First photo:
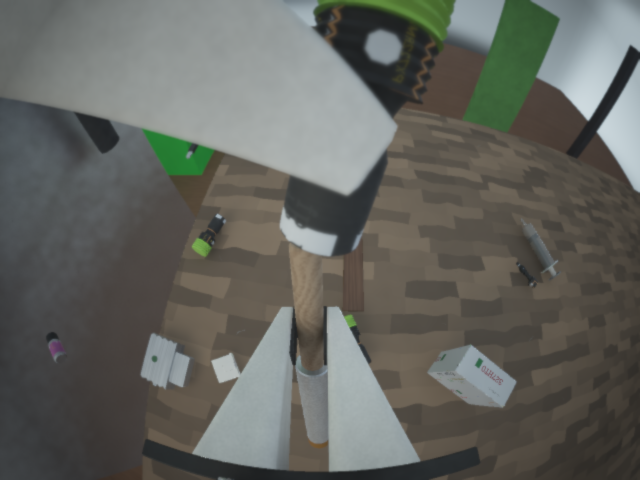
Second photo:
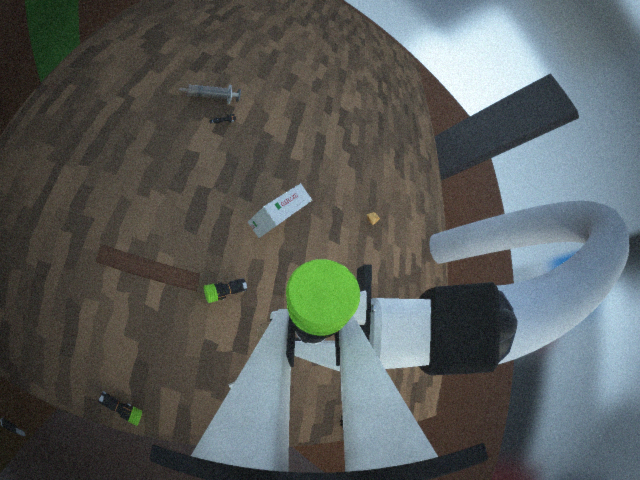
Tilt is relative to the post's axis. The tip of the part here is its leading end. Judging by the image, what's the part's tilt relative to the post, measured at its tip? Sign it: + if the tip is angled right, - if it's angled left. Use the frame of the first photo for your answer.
-14.8°

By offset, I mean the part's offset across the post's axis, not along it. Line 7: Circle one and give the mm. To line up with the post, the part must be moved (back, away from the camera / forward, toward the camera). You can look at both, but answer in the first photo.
Back, away from the camera, 24.5 mm

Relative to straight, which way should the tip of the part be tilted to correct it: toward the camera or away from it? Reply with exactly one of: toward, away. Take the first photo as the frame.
toward

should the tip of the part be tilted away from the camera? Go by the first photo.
no

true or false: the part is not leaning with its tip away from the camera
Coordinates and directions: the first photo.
false

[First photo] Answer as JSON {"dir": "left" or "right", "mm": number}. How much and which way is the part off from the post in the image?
{"dir": "right", "mm": 3.4}

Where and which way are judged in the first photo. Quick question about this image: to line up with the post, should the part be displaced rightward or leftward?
It should be displaced leftward.

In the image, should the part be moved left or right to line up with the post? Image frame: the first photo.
Left
